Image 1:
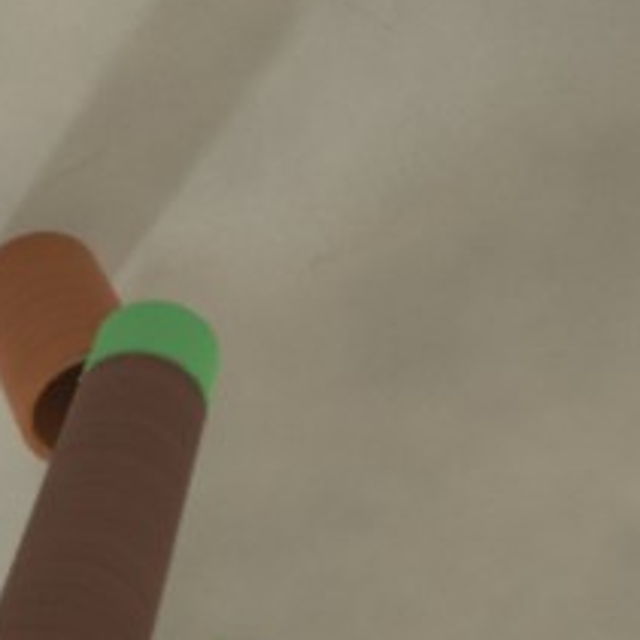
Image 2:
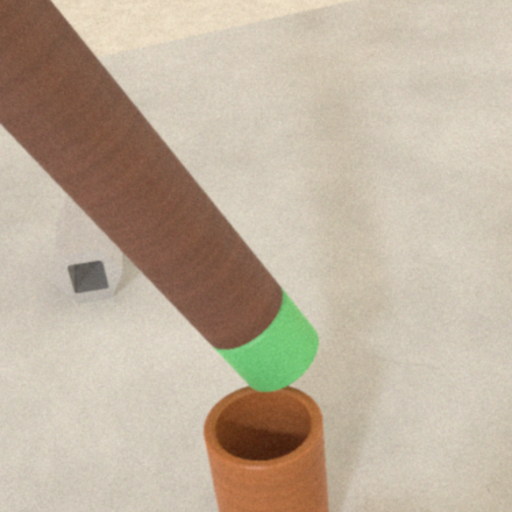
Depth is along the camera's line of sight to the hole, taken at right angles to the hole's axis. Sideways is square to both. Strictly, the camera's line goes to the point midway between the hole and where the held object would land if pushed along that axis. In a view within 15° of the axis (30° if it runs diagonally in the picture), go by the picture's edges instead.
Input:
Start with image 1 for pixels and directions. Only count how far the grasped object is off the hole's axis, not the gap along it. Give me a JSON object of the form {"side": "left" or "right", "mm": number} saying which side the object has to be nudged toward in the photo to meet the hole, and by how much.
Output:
{"side": "left", "mm": 11.8}
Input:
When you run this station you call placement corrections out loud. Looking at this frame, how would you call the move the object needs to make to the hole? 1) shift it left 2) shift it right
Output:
1
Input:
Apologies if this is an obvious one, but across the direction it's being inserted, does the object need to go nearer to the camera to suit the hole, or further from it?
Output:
further
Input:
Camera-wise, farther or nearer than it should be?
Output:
Nearer
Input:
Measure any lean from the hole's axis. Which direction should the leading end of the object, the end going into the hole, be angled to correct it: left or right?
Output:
left
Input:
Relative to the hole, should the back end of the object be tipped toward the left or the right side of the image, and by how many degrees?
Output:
Toward the right side, 24 degrees
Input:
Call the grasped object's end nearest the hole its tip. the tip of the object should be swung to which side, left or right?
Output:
left
